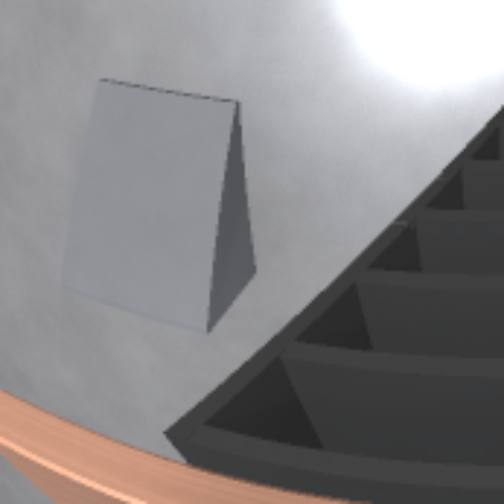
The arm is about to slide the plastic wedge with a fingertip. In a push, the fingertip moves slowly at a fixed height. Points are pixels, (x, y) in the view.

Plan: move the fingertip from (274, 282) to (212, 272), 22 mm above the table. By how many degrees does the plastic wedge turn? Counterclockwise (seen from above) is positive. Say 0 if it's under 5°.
-16
